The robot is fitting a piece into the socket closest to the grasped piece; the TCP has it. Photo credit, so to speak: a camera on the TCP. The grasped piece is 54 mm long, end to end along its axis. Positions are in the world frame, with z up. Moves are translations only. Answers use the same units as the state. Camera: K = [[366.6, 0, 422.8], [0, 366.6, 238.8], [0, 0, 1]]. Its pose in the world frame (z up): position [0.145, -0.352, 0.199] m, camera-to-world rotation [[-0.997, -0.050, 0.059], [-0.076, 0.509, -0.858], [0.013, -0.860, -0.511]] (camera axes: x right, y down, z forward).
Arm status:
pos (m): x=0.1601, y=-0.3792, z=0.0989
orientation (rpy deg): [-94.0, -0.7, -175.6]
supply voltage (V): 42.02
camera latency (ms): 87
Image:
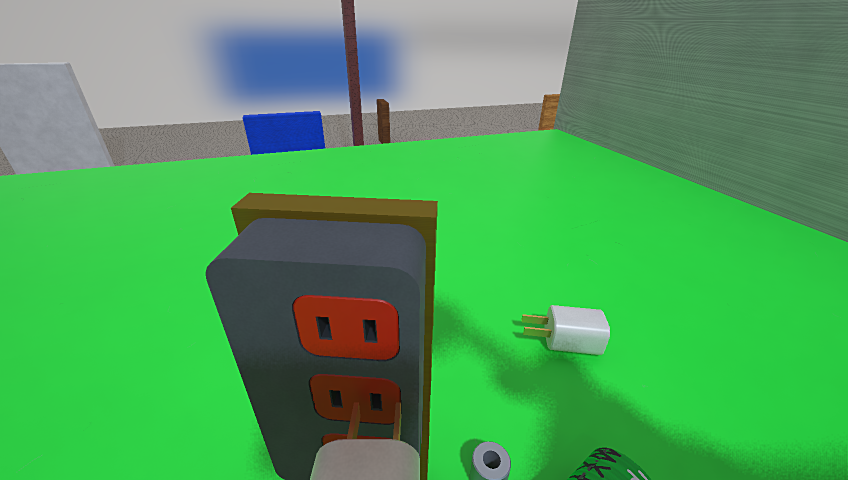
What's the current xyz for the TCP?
x=0.1601, y=-0.3792, z=0.0989

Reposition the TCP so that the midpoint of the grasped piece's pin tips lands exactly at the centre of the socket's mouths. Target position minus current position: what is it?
x=0.0073, y=-0.0019, z=0.0003
